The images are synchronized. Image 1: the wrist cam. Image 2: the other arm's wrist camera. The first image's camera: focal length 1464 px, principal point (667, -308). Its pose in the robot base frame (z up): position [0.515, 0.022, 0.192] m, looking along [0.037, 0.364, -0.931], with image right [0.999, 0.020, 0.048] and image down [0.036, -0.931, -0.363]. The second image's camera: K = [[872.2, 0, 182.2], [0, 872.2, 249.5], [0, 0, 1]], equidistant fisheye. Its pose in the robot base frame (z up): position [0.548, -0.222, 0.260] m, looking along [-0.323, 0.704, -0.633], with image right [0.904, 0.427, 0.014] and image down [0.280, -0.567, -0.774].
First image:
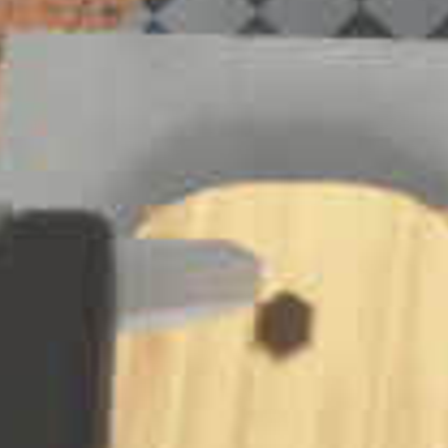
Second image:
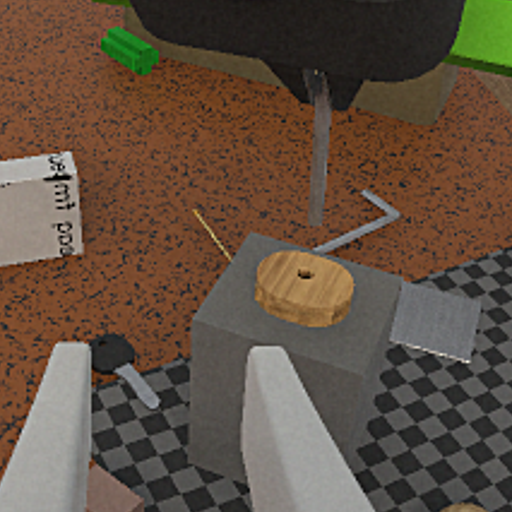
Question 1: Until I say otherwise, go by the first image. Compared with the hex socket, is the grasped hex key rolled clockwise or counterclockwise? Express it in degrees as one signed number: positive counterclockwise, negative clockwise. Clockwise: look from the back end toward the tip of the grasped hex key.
0

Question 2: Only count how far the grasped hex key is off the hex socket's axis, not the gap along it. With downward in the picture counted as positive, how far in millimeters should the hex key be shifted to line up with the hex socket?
+3.8 mm

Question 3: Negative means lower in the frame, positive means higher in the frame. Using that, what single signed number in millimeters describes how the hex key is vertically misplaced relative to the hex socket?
+3.8 mm

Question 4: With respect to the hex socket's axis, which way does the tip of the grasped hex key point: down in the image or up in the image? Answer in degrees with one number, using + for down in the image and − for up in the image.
0

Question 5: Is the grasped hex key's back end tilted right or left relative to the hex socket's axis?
left

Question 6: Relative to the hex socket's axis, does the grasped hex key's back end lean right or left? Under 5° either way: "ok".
ok
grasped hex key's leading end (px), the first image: (231, 279)
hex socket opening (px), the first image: (281, 323)
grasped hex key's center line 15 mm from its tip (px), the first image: (167, 283)
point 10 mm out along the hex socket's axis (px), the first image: (256, 328)
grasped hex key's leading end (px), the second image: (315, 223)
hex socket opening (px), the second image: (305, 273)
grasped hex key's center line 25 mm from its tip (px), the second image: (319, 164)
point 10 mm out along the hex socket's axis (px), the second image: (308, 252)
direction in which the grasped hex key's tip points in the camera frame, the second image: [0.03, 0.78, 0.62]
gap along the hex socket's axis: 20.8 mm
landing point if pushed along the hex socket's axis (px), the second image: (308, 267)
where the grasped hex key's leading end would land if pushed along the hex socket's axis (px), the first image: (285, 276)

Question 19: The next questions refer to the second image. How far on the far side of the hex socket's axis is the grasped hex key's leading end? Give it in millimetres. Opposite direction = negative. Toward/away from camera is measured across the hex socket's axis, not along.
3.7

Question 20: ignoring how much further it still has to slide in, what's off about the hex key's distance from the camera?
it's too far

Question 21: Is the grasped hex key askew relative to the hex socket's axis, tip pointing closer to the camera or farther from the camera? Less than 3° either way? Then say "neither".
neither

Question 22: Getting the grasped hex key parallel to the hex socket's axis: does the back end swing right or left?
right

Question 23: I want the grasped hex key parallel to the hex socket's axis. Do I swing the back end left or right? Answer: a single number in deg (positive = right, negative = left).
3
